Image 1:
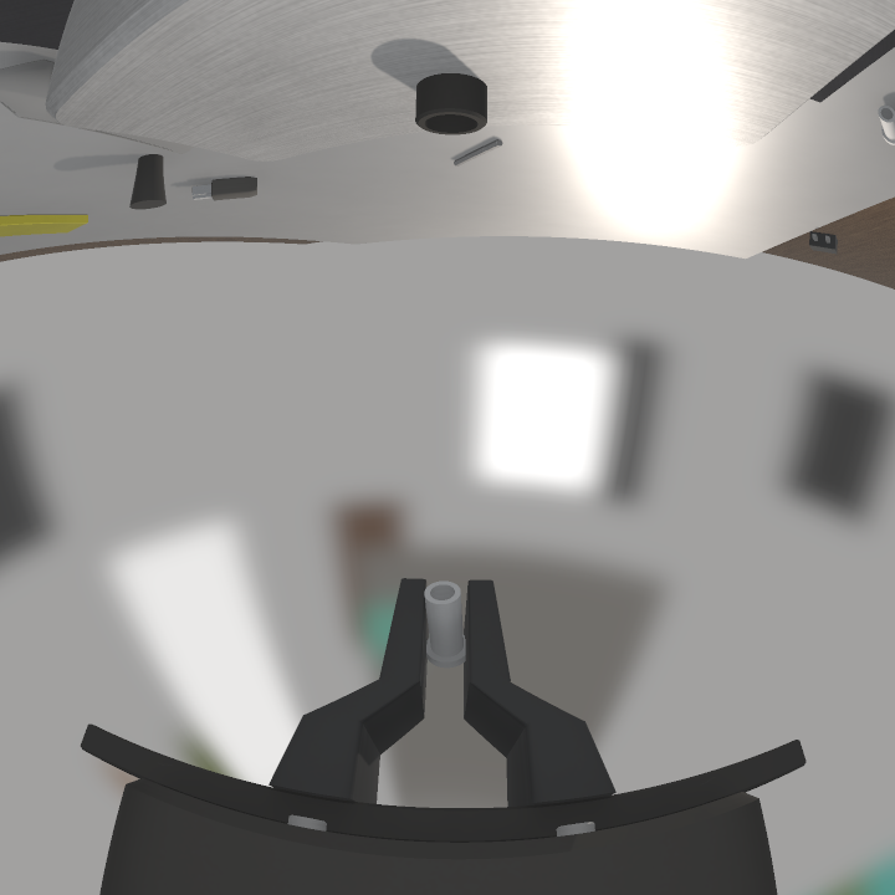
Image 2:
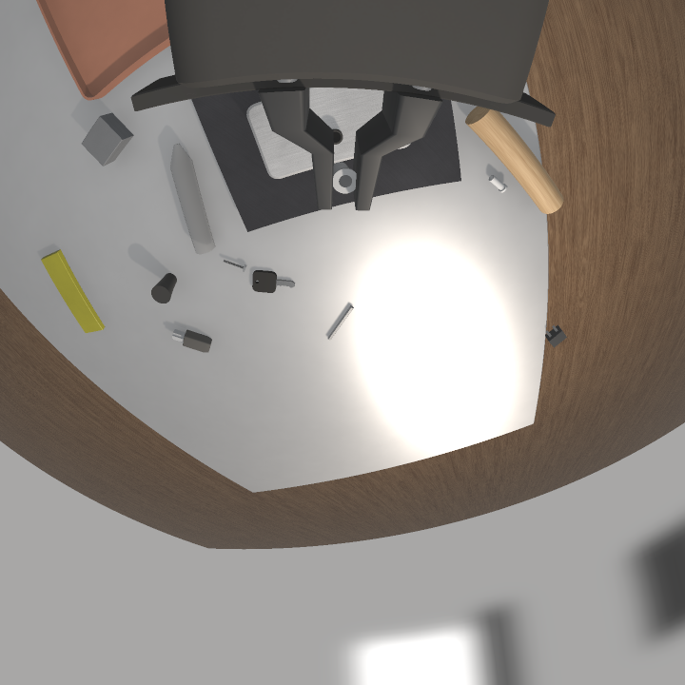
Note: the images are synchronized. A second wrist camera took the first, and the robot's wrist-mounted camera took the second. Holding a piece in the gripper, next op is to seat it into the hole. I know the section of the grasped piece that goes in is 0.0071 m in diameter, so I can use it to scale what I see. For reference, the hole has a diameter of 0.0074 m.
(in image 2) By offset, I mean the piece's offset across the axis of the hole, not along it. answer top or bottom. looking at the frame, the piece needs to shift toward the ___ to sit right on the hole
top
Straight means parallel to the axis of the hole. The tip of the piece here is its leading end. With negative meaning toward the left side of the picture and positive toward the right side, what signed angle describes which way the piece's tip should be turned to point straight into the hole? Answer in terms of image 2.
+4°
